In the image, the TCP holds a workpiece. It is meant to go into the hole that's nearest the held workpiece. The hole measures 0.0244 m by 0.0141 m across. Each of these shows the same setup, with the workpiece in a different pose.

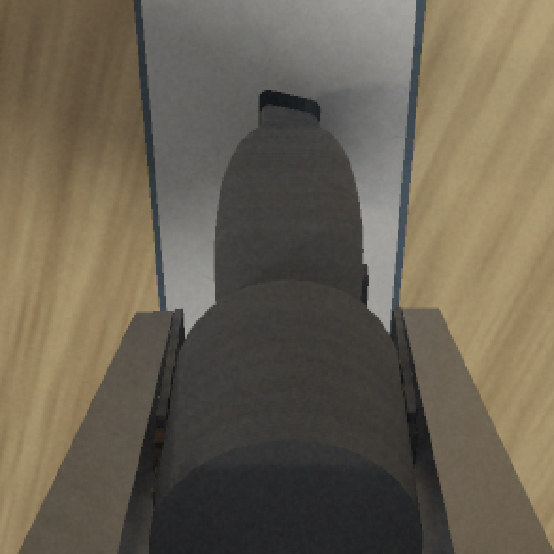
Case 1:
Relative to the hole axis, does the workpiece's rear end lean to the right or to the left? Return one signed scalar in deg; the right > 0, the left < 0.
0

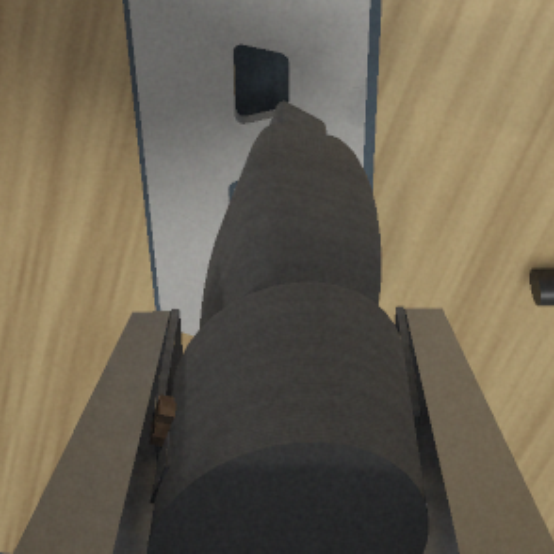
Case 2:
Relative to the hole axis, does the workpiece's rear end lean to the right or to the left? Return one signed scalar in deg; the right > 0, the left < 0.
0

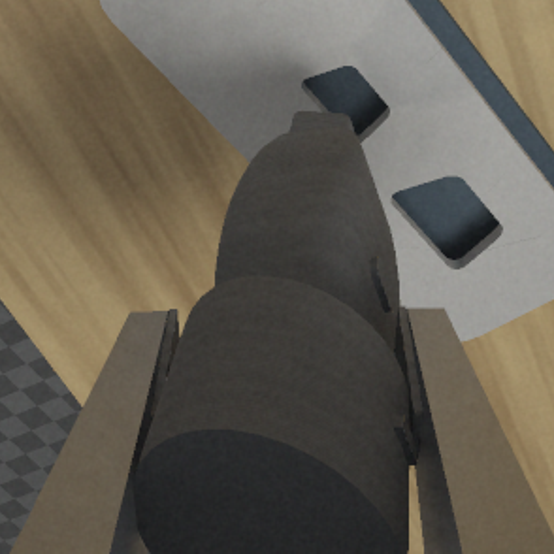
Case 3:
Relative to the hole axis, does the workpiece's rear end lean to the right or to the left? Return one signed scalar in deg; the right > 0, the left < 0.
-10

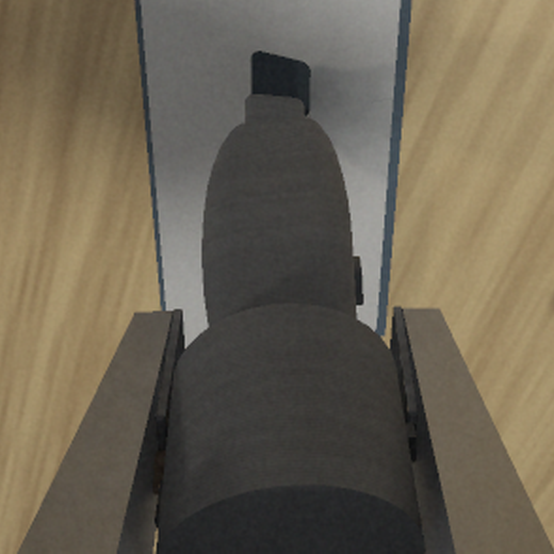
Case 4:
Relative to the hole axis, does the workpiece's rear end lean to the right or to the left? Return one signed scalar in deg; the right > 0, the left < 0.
5

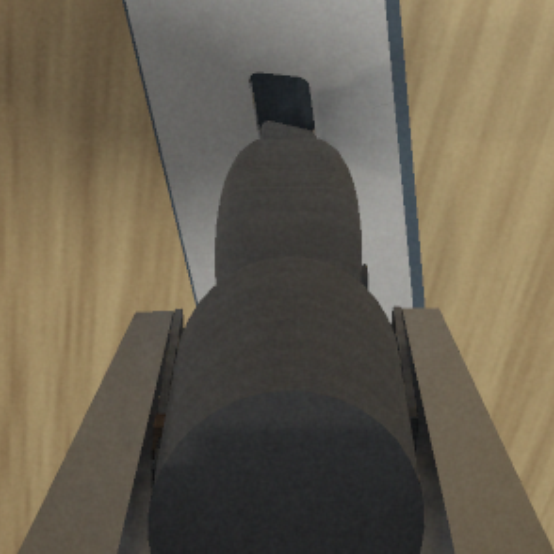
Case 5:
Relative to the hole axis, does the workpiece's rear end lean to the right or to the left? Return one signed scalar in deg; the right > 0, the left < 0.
0

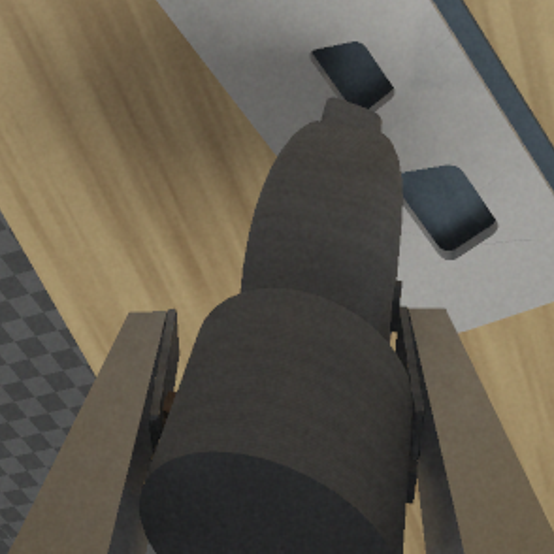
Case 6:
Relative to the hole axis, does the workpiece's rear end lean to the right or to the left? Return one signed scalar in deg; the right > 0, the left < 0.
-7

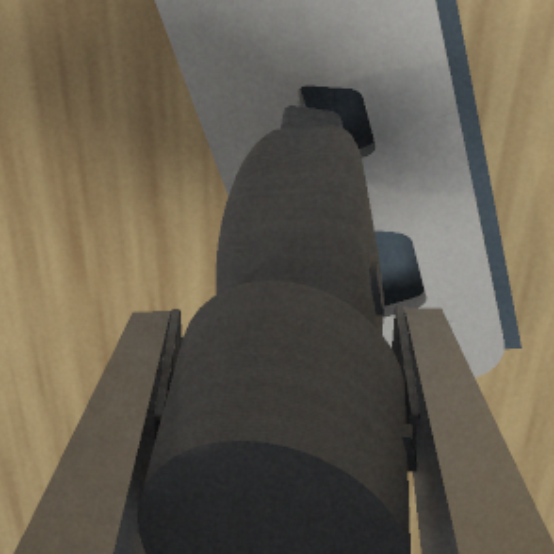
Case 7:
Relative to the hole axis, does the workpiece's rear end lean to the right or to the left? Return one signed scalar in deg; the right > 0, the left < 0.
-1

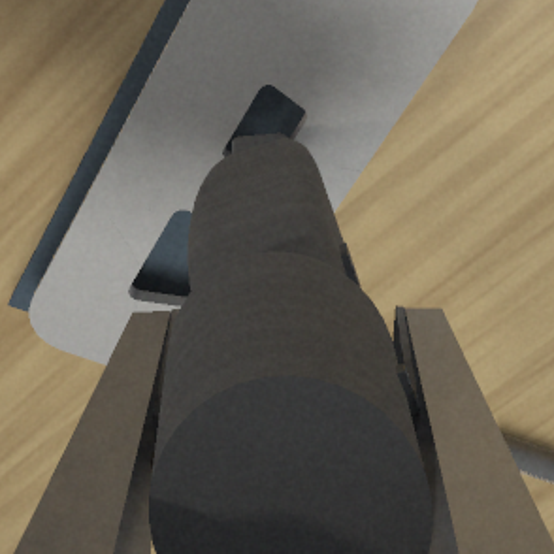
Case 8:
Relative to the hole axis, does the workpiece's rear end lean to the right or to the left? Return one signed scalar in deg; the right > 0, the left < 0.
4
